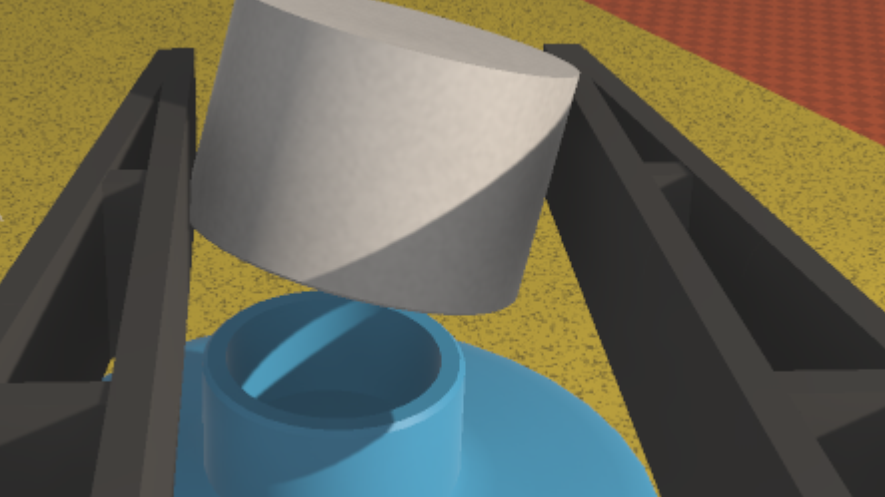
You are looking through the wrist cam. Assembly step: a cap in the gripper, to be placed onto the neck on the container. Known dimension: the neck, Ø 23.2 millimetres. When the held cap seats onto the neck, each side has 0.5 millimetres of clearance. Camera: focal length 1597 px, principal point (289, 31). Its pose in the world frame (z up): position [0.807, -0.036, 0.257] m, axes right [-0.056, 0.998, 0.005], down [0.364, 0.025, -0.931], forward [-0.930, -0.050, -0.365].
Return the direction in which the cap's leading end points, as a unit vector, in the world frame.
[0.24, -0.23, -0.94]
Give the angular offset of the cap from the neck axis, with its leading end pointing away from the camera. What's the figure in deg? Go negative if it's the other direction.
-14
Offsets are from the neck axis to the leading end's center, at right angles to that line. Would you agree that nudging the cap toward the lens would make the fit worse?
Yes
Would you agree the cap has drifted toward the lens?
Yes
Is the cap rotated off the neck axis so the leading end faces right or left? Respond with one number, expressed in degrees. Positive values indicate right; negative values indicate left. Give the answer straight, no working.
-13
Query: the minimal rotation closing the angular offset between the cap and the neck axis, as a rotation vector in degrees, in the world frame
[13, 14, 0]
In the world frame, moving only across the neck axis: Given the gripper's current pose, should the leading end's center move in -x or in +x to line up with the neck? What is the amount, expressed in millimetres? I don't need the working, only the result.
-x, 1.7 mm
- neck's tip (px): (333, 354)
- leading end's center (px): (349, 249)
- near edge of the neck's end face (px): (331, 430)
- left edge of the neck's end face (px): (207, 351)
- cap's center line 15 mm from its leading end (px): (394, 80)
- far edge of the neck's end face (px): (335, 290)
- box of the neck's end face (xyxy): [207, 290, 459, 429]
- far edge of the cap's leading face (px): (341, 206)
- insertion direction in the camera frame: [0.00, 0.93, 0.37]
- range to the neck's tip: 14.4 cm
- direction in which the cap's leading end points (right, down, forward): [-0.24, 0.96, 0.13]
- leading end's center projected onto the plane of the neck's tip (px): (347, 366)
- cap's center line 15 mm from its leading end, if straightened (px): (353, 86)
